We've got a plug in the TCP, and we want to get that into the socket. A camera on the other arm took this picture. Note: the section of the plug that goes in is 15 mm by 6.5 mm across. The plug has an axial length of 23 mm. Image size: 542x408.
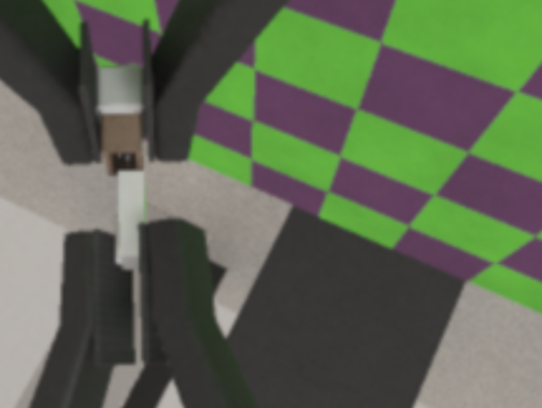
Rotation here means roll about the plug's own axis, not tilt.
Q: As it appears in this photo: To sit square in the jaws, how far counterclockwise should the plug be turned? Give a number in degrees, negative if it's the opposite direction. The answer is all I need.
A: 24

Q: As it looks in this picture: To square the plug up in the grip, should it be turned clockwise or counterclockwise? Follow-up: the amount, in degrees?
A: counterclockwise, 24°

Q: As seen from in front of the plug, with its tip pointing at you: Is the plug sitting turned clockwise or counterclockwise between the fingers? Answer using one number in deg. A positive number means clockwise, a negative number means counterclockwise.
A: -24
